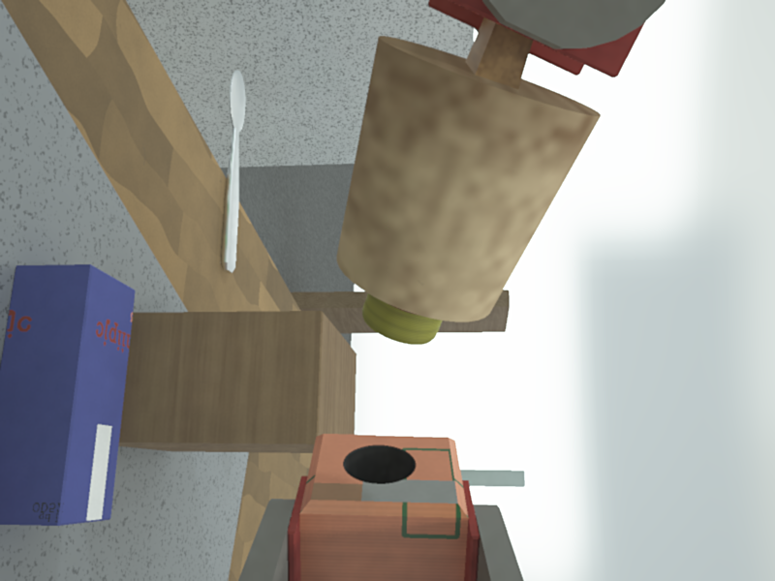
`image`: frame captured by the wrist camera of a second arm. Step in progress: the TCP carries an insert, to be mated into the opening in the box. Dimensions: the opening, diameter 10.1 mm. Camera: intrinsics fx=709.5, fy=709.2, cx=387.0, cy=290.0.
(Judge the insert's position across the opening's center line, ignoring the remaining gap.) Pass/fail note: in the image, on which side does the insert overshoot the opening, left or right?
Right
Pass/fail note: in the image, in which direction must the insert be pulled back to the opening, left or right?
Left
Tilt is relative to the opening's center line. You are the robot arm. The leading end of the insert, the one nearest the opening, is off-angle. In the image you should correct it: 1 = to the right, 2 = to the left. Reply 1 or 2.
1
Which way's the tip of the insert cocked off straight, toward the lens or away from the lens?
Away
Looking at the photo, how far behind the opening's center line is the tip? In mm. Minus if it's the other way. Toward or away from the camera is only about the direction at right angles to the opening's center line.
-6
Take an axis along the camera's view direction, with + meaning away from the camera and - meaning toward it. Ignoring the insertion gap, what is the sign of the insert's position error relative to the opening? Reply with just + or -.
-
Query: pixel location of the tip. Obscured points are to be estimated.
x=398, y=325
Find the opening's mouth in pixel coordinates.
x=379, y=463
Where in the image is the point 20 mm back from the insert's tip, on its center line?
x=452, y=177
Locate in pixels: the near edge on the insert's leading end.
x=397, y=342
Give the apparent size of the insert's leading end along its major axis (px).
74
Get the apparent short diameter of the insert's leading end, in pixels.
31
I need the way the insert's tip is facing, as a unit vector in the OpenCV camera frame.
[-0.31, 0.87, 0.38]
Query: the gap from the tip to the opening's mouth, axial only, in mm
23
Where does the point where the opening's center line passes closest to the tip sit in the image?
x=383, y=309
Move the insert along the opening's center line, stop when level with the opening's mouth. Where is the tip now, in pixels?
x=393, y=486
